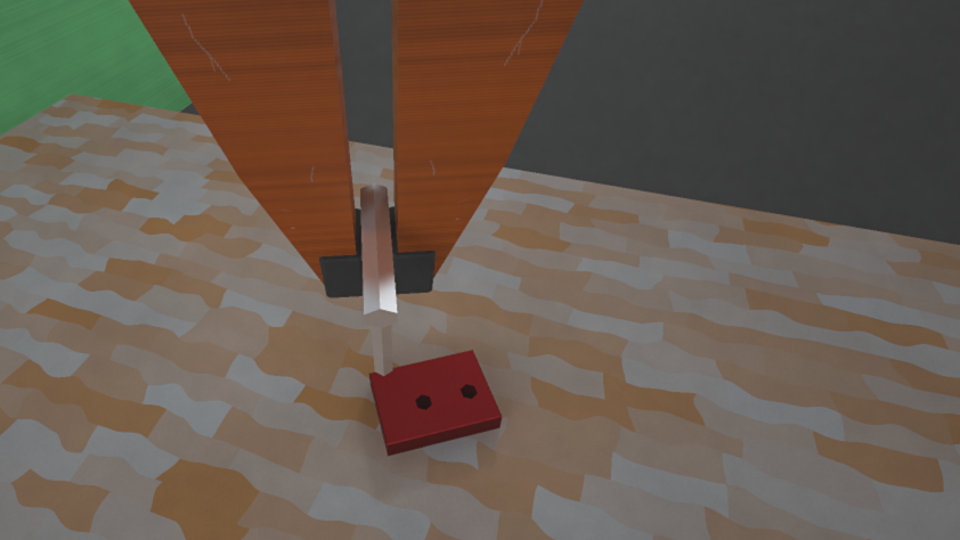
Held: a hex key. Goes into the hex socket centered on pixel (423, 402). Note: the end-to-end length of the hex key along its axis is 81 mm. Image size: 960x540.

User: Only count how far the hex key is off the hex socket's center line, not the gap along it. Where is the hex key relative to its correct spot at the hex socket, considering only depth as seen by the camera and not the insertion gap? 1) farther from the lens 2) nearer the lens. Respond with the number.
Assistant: 2
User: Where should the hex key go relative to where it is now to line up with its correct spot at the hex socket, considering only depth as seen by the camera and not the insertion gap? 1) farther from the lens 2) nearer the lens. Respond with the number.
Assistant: 1
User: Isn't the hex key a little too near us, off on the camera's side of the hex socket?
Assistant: Yes
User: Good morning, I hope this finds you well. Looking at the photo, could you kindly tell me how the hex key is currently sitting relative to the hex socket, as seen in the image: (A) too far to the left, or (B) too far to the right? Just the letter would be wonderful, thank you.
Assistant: A
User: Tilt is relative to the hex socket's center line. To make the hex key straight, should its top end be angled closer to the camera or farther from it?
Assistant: It should be angled farther from the camera.
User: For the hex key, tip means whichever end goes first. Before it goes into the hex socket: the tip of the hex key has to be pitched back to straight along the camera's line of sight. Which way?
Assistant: Toward the lens
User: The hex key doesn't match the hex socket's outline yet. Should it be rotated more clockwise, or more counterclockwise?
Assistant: It should be rotated more counterclockwise.
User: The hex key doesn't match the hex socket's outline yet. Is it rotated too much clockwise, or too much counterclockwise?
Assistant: It's rotated too much clockwise.
